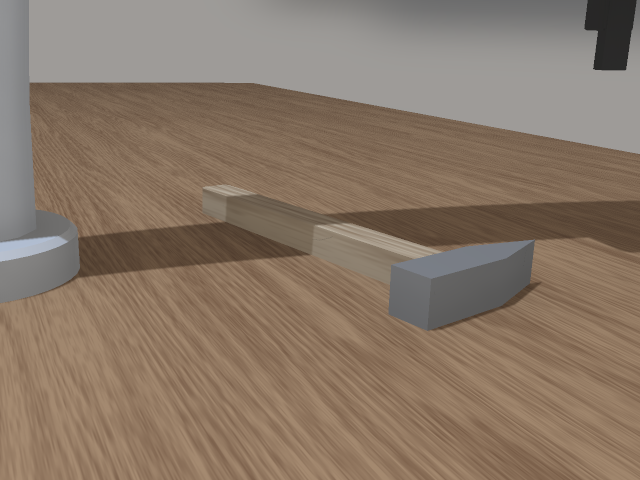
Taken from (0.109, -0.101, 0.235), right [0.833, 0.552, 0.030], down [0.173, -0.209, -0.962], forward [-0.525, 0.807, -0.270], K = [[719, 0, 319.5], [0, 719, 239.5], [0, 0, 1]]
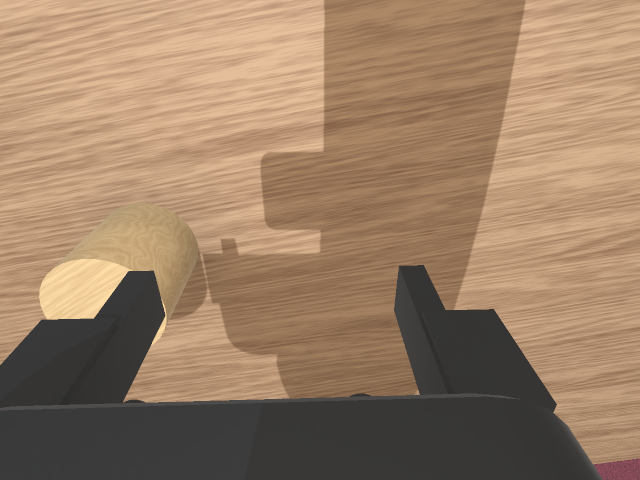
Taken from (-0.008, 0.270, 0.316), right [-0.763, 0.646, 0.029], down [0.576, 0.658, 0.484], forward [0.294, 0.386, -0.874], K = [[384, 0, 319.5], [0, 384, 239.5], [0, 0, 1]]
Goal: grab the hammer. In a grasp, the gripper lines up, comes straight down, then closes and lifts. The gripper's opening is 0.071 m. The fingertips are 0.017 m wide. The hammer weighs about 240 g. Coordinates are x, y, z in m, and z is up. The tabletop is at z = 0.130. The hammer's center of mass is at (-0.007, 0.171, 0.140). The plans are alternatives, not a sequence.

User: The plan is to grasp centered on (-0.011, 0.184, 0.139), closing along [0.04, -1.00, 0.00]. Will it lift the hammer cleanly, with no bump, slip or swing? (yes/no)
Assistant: no

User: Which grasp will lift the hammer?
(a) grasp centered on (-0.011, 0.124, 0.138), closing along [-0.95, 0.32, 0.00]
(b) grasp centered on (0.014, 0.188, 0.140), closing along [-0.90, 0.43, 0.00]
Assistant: (b)

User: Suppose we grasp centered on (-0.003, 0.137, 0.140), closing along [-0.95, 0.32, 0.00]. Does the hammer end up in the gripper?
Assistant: Yes

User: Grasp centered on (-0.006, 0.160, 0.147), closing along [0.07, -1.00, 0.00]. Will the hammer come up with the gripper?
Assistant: No.

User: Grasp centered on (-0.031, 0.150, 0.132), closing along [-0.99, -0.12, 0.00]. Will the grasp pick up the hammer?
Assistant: No

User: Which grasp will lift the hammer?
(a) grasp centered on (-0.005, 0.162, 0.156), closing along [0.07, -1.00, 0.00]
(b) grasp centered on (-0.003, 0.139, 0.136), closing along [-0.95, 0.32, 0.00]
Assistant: (b)

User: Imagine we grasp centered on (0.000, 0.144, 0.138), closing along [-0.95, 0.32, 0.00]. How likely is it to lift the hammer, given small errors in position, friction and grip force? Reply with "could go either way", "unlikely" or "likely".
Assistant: likely
